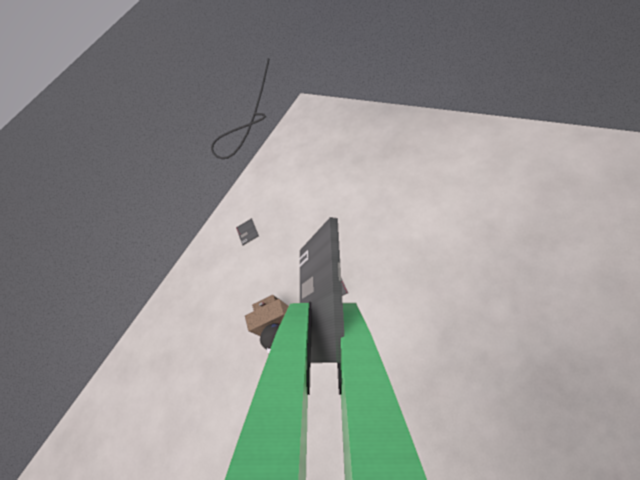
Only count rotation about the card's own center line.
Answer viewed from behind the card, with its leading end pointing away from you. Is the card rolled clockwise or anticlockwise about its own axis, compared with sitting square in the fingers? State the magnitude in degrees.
21.5 degrees clockwise

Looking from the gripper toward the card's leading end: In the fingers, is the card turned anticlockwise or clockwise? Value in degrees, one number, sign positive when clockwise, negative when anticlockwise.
21.5

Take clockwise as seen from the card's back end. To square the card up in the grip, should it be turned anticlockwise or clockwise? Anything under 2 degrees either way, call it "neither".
Anticlockwise

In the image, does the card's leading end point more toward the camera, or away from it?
Away
